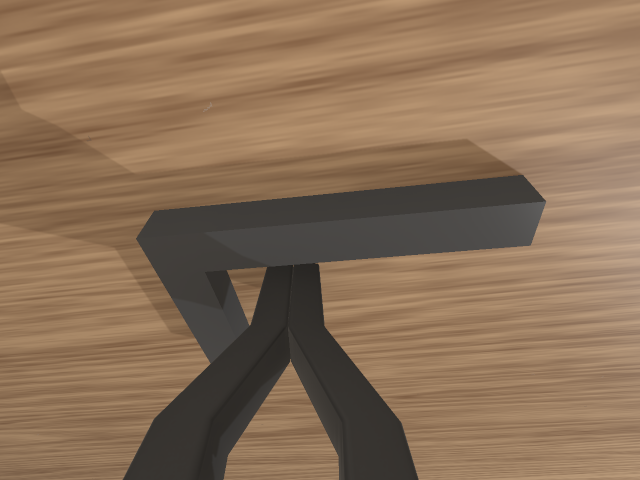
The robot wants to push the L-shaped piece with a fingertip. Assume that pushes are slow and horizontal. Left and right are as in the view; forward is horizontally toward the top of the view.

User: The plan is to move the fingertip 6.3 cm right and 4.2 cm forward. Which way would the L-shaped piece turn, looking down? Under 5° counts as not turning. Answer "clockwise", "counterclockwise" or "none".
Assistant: counterclockwise

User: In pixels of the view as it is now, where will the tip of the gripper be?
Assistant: [502, 188]
